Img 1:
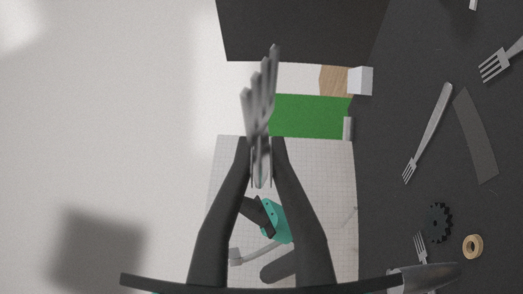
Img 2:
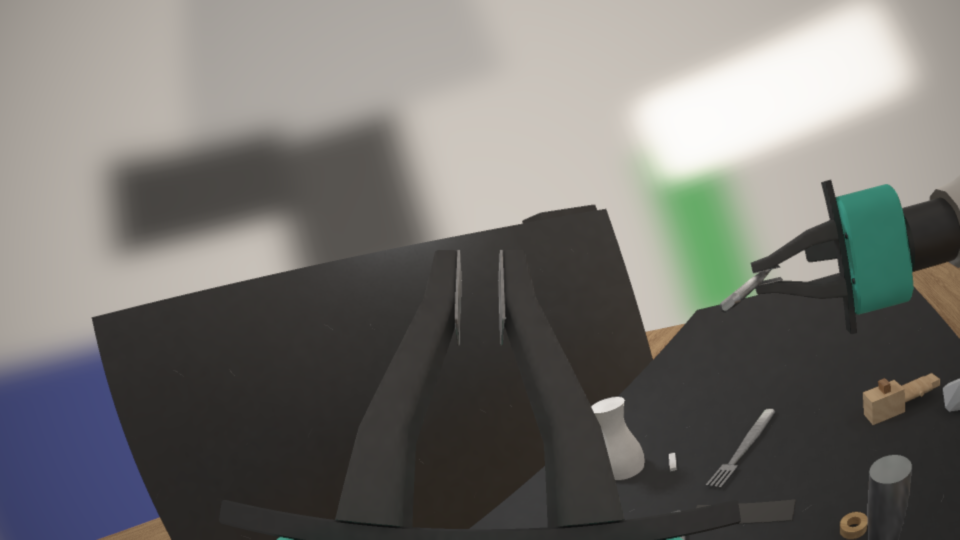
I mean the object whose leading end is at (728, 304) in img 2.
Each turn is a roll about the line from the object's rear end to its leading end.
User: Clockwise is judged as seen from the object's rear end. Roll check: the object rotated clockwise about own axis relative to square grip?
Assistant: Yes
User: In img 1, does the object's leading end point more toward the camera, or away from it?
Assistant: Away
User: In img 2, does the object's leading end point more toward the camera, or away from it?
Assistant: Toward
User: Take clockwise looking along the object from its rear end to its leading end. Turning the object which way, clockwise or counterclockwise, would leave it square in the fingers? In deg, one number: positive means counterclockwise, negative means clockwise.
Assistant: +28
